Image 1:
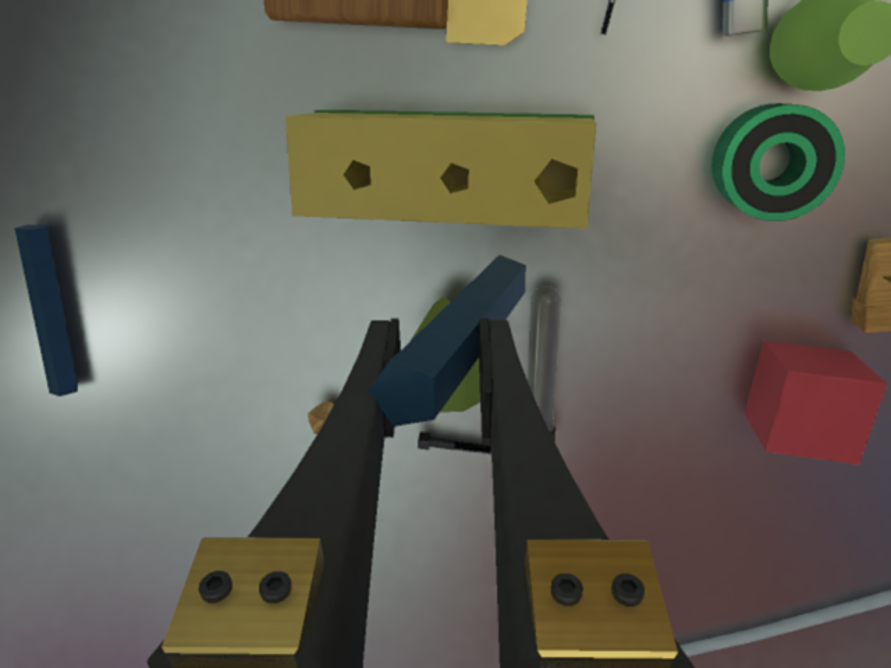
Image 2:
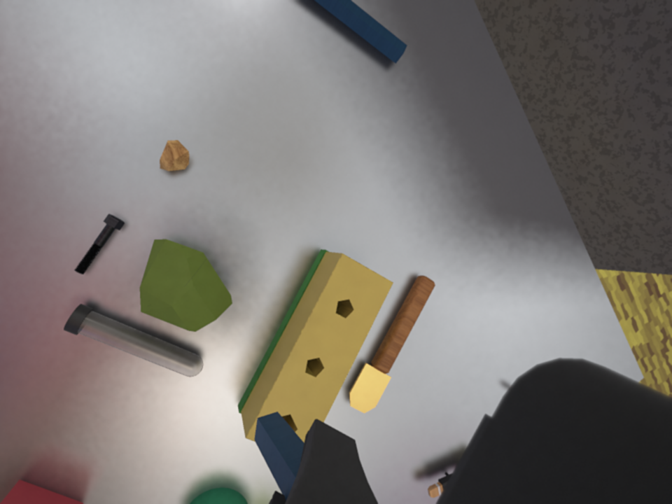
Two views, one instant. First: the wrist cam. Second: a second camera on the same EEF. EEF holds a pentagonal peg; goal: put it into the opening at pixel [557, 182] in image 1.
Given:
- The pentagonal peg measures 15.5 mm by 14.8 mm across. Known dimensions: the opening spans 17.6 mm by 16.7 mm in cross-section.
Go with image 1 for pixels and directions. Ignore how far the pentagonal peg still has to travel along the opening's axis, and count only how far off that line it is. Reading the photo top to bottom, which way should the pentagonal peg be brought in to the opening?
Toward the top

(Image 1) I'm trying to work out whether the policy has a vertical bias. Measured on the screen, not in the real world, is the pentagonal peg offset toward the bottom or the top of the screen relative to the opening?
Bottom

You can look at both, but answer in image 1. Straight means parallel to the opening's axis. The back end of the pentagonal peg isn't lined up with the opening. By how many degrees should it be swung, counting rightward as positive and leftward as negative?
+8.6°

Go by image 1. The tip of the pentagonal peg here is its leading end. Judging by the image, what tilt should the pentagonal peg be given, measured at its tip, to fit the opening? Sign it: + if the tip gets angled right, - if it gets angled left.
-8.6°

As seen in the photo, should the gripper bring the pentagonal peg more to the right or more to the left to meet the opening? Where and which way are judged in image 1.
It should bring it more to the right.

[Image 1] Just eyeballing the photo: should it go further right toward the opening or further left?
It should go further right.
